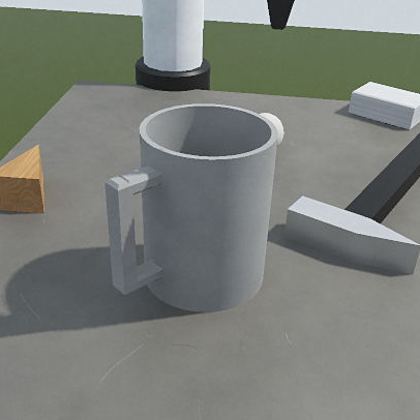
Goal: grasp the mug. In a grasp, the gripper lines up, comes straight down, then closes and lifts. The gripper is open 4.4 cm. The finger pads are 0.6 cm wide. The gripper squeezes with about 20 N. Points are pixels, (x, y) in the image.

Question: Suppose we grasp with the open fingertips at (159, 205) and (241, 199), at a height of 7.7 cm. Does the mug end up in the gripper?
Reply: No
